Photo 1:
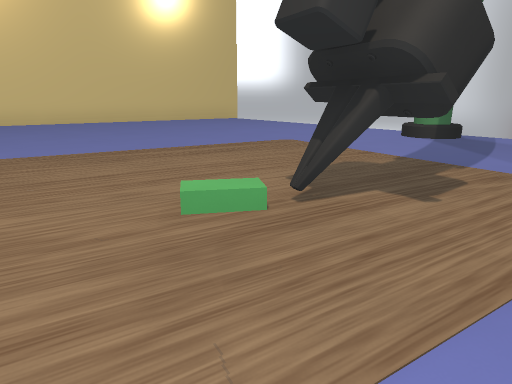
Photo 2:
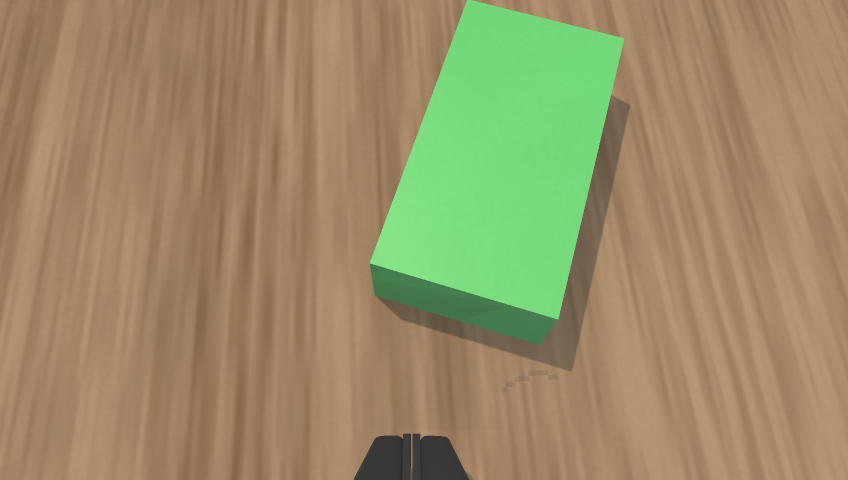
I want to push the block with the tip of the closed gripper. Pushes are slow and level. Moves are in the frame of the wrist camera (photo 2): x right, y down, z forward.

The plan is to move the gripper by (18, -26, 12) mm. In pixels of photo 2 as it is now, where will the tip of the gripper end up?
(544, 231)

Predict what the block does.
It slides, and turns counterclockwise by about 20° (seen from above).
